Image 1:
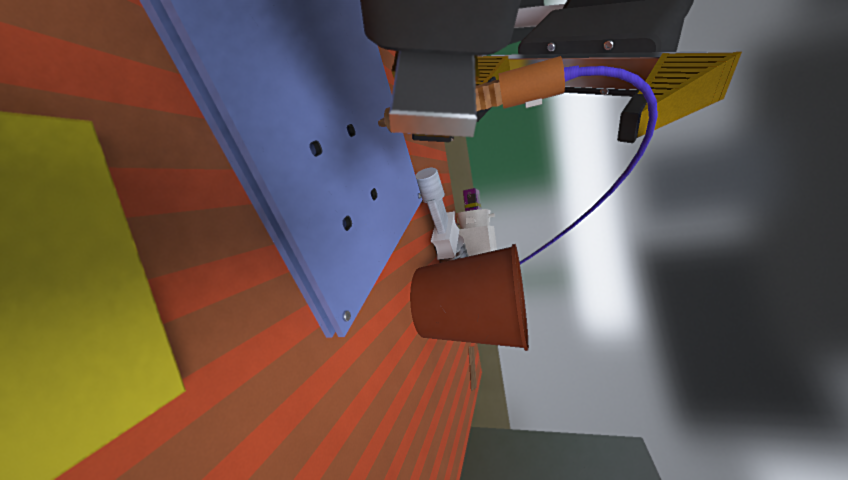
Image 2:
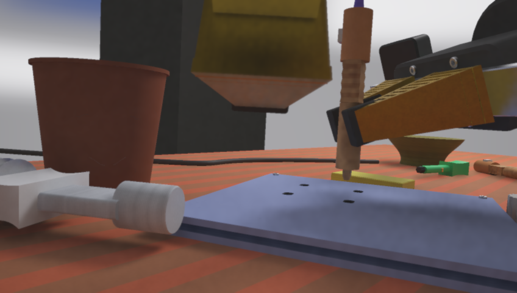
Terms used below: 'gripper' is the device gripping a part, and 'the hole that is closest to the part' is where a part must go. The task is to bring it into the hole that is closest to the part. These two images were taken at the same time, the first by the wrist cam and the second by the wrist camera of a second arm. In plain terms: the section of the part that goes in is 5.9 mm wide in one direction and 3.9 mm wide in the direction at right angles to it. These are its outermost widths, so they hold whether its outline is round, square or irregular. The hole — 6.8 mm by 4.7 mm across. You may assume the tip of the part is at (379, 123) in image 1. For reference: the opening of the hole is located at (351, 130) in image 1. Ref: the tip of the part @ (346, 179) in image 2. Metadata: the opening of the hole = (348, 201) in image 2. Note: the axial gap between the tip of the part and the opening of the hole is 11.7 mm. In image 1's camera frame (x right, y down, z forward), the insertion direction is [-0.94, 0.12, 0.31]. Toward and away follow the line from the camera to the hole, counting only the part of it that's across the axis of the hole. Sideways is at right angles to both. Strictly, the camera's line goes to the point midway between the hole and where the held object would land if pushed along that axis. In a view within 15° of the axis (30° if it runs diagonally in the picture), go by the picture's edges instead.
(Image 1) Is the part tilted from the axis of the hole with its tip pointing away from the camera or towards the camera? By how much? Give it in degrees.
0 deg
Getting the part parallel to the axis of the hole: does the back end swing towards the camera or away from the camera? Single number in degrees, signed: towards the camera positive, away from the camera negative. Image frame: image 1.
0
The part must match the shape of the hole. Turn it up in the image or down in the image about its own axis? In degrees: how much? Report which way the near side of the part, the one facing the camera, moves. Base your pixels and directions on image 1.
Hard to tell from this view: probably between 29 deg up and 6 deg down. A closer look or another angle would help.
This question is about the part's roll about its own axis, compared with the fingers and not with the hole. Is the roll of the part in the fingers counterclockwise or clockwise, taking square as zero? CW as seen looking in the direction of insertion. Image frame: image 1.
Clockwise
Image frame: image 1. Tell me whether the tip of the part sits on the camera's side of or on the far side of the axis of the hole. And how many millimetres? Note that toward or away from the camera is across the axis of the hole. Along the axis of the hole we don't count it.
Far side, 6.7 mm
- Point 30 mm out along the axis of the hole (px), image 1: (411, 114)
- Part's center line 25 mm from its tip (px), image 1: (430, 110)
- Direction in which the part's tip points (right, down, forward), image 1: [-0.94, 0.12, 0.31]
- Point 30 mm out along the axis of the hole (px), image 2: (353, 141)
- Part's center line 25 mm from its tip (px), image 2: (350, 127)
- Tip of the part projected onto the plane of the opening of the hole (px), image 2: (344, 203)
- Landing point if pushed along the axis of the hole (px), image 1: (357, 129)
